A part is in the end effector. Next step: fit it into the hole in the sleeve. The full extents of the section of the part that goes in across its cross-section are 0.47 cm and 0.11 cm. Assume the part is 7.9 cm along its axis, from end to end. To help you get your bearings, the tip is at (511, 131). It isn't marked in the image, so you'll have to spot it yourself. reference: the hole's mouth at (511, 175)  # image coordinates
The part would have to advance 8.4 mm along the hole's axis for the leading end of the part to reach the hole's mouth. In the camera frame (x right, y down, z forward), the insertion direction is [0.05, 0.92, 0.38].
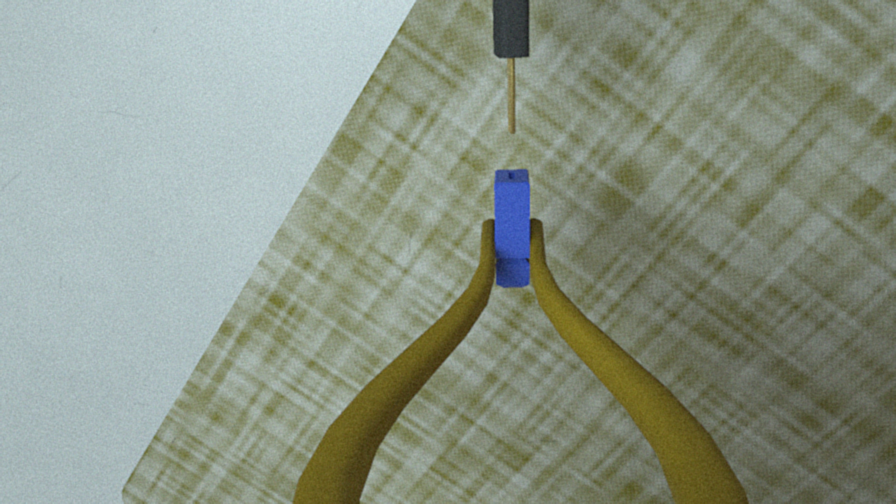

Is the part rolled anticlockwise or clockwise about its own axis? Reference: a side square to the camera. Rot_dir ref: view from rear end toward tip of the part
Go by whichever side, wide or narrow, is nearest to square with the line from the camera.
anticlockwise

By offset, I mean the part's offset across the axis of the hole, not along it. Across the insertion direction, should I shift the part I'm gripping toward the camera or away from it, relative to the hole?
I should shift it toward the camera.

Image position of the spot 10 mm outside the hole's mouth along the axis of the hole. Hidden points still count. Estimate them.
(511, 127)

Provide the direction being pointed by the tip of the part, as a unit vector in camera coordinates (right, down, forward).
[0.05, 0.92, 0.38]

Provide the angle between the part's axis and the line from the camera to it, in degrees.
77.9°

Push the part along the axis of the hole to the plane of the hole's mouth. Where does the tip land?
(512, 170)

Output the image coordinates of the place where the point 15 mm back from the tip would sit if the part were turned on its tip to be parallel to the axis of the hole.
(511, 57)
